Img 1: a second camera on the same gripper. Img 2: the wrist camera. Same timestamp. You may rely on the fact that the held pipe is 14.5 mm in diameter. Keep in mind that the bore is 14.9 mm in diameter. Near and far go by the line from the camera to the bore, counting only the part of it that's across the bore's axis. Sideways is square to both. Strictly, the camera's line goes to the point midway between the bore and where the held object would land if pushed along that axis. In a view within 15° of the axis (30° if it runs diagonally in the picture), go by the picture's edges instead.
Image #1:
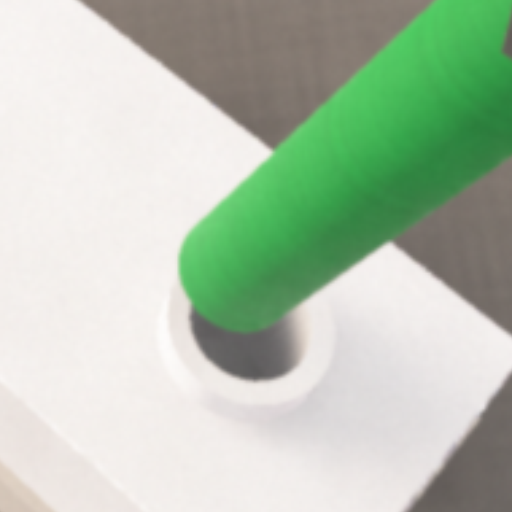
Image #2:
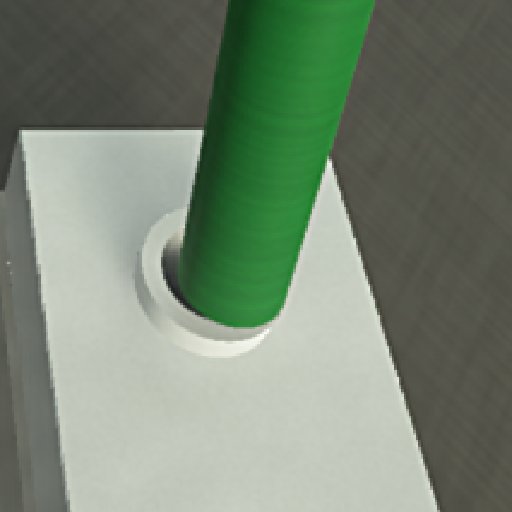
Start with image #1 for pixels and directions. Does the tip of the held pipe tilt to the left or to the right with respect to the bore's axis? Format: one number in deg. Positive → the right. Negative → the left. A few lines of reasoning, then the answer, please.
Tip at [235, 272]
50 mm back along its center line: [449, 98]
If it were straight, that would be at [345, 50]
The difference has a component of 114.7 px to the right
At about 11.43 px/mm, that's 114.7 / 11.43 = 10.0 mm
Its rear end leans asin(10.0 / 50) = 12° that way, so its tip points to the left
Final answer: -12
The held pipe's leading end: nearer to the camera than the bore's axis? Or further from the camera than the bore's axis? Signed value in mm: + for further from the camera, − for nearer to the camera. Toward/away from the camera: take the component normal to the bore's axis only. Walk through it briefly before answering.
Image #1: tip at [235, 272], bore at [250, 322]
Image #2: tip at [231, 280], bore at [213, 271]
Let g be the gap along the axis, d the offset away from image #1's camera, and s the offset to the right in image #1
s ≈ -4.3 mm
In image #1 it looks 4.2 mm out along the axis: 0.43 g + 0.9 d + 0.02 s = 4.2
In image #2 it looks 0.2 mm out along the axis: 0.47 g - 0.68 d + 0.56 s = 0.2
Solving: g = 7.4 mm, d = 1.2 mm
Final answer: 1.2
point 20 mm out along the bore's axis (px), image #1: [288, 254]
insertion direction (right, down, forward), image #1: [-0.03, 0.54, 0.84]
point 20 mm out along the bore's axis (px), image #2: [250, 210]
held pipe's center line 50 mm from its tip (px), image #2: [293, 25]
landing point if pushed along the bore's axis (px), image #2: [218, 301]
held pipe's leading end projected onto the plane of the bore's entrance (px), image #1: [223, 296]
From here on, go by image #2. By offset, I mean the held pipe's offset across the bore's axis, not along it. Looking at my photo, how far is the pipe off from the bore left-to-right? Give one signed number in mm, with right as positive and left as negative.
+2.5 mm
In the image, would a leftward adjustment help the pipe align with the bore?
Yes
